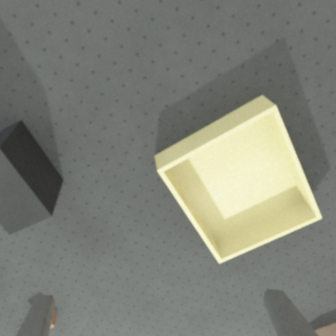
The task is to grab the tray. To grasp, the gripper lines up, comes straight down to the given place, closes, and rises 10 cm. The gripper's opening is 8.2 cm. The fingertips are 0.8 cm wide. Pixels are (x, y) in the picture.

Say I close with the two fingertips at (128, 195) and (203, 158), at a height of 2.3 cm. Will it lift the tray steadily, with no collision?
Yes.
